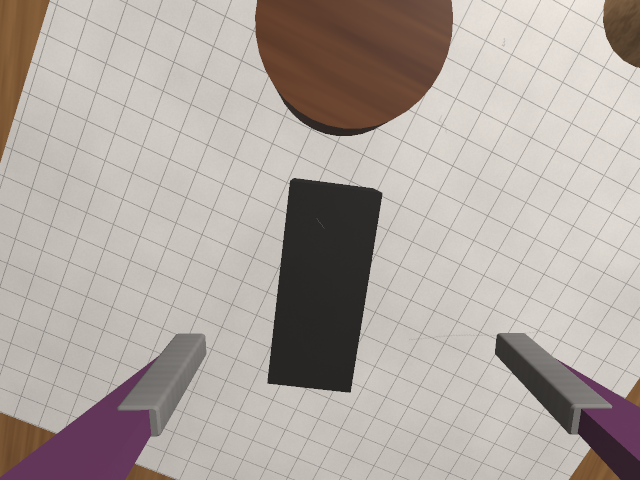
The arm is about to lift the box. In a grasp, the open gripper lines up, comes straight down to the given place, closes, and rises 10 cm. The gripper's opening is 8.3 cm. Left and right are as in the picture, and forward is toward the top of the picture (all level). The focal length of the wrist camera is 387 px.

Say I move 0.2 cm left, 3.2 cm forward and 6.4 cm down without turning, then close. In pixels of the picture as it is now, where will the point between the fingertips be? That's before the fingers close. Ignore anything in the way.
(335, 206)

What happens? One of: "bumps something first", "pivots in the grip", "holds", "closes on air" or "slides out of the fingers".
holds
